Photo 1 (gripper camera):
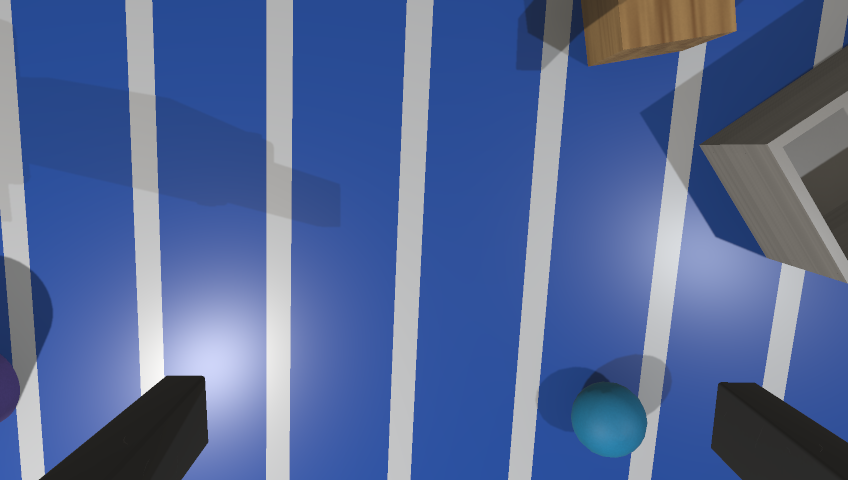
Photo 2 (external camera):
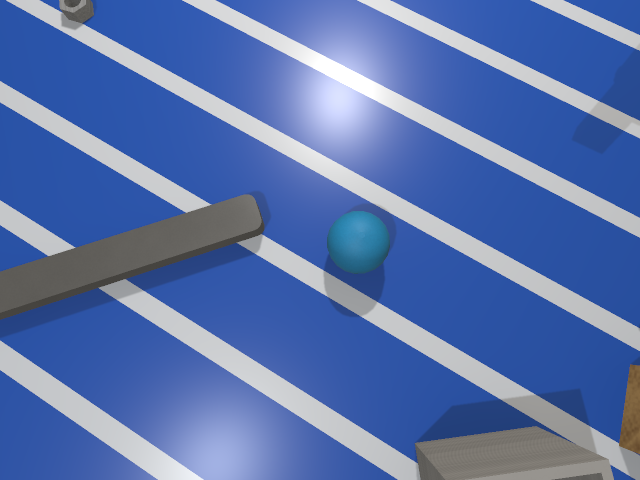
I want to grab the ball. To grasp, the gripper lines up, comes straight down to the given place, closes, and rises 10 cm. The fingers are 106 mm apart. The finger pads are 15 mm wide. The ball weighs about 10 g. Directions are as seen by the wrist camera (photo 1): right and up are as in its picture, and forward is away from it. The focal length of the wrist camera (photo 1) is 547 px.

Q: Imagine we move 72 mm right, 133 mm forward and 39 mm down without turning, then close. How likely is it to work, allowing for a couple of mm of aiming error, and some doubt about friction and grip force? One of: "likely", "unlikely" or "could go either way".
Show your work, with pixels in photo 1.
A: Open fingertips: (482, 405) and (716, 408)
Their height above the table: 11 mm
Way in: clear.
The fingers overlap it by 21 mm from their tips.
Width at the pads: 31 mm
Once gripped, the pads press on it head-on.
Weight: about 10 g
Center of mass: (608, 418), 3 mm horizontally from the middle of where it's gripped
The pads can hold that.
Answer: likely

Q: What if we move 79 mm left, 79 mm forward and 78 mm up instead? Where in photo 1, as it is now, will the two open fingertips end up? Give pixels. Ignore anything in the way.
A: (70, 119) and (372, 125)

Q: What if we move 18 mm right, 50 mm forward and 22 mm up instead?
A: (333, 285) and (686, 290)
